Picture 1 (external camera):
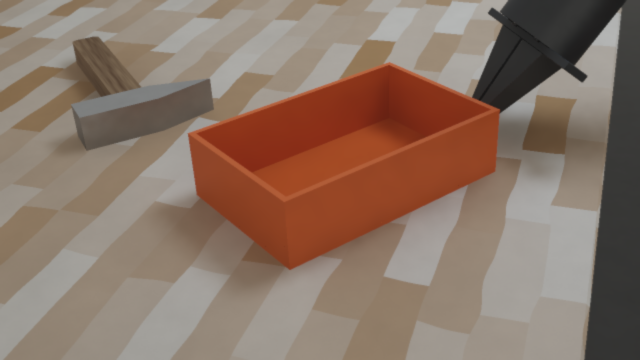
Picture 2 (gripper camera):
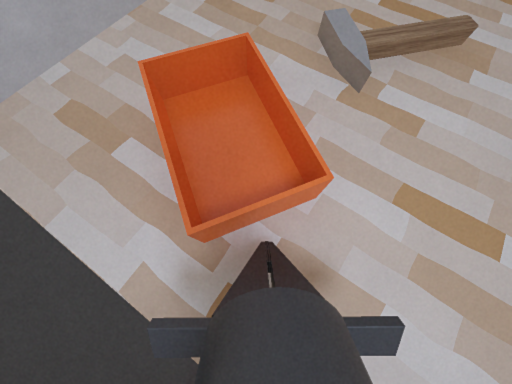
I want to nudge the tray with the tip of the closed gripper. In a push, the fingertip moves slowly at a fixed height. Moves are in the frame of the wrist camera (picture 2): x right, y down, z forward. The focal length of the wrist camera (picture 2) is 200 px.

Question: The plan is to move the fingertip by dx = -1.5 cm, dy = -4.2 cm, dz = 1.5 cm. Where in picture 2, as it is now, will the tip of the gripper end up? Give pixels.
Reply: (249, 196)

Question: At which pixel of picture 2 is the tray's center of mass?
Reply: (228, 135)

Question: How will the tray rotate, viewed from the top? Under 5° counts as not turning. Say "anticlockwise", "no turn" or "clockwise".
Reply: no turn
